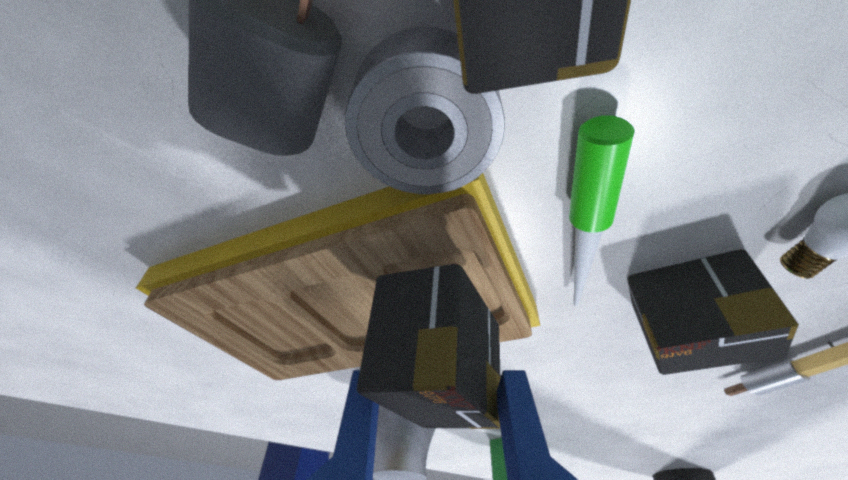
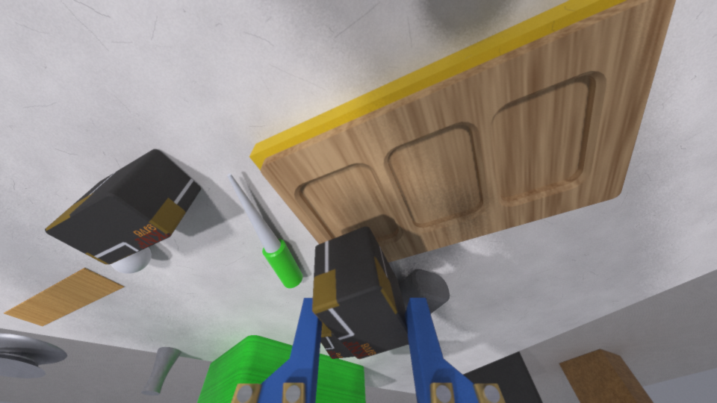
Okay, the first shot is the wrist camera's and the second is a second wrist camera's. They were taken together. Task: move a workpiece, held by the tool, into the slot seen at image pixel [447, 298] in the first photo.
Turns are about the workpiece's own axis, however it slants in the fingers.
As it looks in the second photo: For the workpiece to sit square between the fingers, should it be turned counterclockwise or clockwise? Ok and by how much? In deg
24° clockwise

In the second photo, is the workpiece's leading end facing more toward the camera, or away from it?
Away

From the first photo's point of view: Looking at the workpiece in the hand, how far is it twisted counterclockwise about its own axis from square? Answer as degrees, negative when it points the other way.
24

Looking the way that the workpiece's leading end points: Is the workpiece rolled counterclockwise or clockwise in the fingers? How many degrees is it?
24° counterclockwise
